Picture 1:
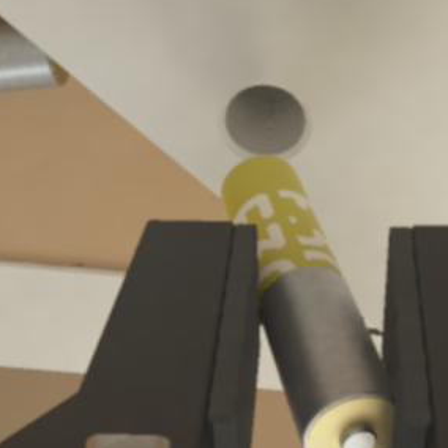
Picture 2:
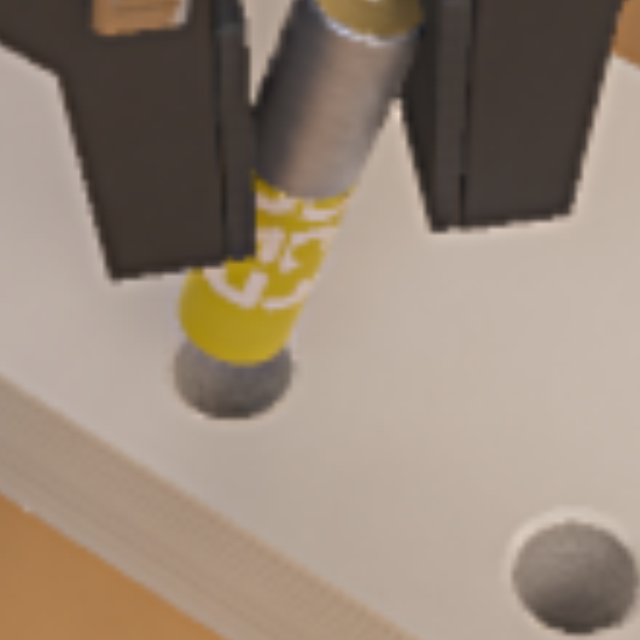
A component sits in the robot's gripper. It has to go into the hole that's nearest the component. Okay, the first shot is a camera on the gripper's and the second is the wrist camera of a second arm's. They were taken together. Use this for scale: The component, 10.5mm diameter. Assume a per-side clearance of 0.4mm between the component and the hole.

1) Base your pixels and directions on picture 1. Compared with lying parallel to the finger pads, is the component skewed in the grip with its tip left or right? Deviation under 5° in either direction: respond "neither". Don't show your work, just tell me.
left
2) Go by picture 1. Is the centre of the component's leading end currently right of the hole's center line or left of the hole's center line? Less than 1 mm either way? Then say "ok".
ok
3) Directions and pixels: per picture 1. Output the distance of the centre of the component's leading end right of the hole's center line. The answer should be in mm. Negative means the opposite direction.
0
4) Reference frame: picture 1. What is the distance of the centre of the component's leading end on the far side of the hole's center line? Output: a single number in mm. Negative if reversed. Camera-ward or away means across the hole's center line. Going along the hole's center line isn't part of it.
3
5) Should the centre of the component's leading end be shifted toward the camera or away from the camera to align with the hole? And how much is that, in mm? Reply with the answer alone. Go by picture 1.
toward, 3 mm
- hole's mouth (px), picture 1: (264, 124)
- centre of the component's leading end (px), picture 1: (259, 188)
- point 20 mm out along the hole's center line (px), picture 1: (255, 204)
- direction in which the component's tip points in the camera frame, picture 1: [-0.26, -0.57, 0.78]
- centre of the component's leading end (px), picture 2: (233, 317)
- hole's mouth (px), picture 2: (232, 363)
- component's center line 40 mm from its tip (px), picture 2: (355, 22)
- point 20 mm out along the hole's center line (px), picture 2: (225, 237)
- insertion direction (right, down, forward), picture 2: [-0.02, 0.59, 0.81]
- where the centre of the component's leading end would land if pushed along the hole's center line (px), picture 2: (237, 389)
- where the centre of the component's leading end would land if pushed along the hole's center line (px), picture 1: (265, 142)
